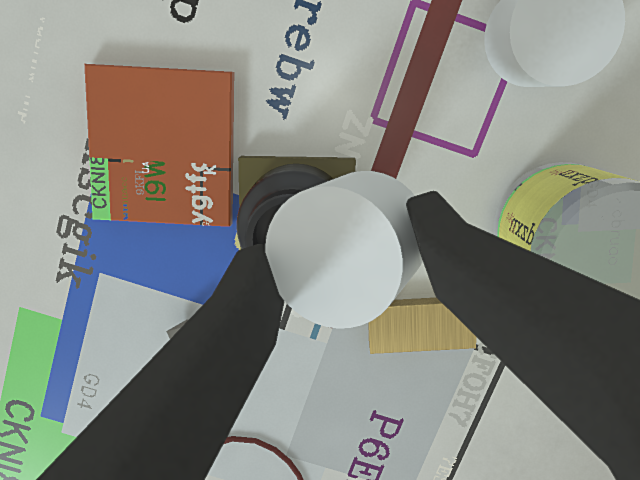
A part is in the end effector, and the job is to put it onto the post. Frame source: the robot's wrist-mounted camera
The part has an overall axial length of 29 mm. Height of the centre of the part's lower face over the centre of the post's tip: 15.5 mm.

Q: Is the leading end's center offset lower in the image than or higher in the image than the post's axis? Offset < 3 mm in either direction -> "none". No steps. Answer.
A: Higher
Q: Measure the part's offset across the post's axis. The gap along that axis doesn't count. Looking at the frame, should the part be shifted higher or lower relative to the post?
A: Lower
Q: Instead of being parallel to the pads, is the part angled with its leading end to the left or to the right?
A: Right
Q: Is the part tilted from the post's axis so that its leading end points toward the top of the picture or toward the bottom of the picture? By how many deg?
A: 0°
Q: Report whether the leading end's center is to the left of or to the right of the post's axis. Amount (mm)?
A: Right, 22.7 mm
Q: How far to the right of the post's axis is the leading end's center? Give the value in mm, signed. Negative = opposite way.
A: 22.7
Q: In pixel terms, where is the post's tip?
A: [290, 240]
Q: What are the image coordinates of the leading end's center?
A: [367, 232]
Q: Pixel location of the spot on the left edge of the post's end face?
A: [246, 240]
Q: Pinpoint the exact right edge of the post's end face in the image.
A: [335, 240]
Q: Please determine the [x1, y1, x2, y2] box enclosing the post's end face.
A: [246, 196, 335, 282]
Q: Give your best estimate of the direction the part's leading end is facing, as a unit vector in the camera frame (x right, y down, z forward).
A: [0.38, -0.24, 0.89]
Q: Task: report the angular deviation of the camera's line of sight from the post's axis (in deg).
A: 15°
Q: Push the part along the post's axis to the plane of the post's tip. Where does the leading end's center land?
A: [364, 220]
